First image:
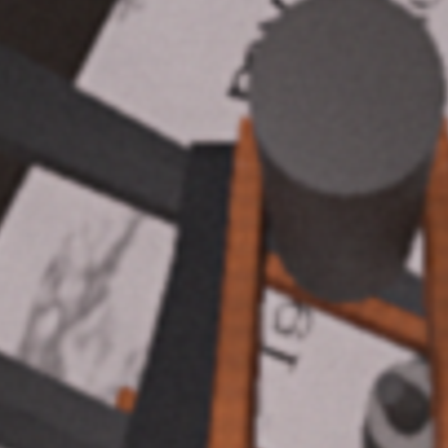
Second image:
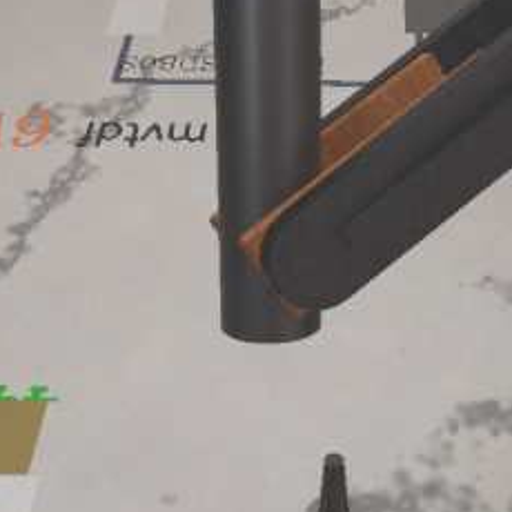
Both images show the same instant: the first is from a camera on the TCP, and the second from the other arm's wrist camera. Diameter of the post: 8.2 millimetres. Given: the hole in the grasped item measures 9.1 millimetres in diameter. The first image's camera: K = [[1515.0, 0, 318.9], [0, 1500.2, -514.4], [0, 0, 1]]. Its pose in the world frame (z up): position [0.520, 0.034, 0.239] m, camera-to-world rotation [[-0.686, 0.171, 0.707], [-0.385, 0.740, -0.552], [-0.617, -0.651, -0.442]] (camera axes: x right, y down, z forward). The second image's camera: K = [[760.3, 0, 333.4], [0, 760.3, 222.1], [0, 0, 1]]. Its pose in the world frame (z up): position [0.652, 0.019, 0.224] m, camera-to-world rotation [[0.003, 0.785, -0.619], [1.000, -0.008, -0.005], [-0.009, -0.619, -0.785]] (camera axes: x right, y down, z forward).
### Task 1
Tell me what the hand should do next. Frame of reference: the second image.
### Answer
Tilt the grasped item's tail end 13.4° toward the camera, pivoting on its leading end. Move the grasped item 7.0 mm right and 1.9 mm away from the camera. Then guide it straight on.
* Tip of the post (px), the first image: x=388, y=387
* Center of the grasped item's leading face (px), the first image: x=343, y=223
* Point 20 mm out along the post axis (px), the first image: x=336, y=330
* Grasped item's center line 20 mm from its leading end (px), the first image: x=345, y=163
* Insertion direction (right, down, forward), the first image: [0.22, 0.65, 0.73]
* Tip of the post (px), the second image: x=333, y=459
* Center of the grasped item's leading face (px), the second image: x=271, y=328
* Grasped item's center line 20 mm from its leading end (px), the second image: x=269, y=147
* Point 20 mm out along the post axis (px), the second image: x=333, y=319
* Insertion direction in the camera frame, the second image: [0.00, 0.92, 0.40]
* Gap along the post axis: 20.2 mm
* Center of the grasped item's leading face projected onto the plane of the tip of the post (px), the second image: x=276, y=472
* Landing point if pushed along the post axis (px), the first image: x=393, y=290
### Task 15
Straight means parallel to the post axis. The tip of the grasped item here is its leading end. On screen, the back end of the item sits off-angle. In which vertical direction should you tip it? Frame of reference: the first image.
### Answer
Up
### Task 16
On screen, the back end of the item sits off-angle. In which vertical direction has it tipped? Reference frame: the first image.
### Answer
Down
